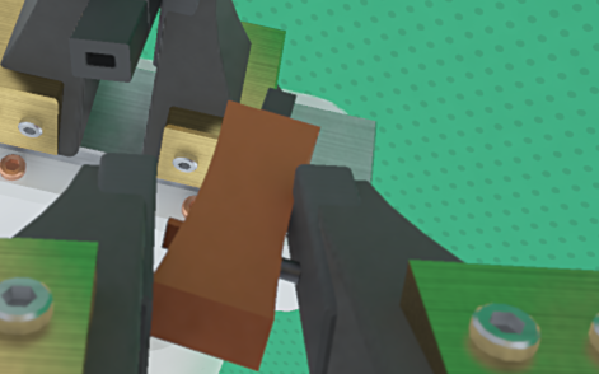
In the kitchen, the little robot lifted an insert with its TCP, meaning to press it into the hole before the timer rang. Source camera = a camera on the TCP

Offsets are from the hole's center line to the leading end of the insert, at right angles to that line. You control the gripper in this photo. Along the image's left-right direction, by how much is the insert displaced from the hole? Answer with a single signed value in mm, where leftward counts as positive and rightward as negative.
-24.2 mm

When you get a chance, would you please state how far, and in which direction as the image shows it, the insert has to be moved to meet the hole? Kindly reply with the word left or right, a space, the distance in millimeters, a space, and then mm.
left 24.2 mm

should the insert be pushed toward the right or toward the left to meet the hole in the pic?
toward the left

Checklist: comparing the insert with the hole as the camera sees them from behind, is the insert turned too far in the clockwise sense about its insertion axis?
Yes

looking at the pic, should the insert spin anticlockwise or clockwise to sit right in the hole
anticlockwise

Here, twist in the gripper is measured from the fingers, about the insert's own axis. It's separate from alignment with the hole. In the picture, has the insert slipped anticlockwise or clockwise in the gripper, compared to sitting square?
clockwise

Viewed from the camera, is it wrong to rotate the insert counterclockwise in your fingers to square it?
No

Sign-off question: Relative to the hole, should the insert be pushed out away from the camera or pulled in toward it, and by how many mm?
Out away from the camera, 10.6 mm

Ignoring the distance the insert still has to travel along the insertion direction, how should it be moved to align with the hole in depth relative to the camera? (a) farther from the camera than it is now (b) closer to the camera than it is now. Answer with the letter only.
a

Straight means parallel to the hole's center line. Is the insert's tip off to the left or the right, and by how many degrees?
The right, 5°

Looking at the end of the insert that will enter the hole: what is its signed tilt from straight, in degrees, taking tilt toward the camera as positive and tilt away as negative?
-10°
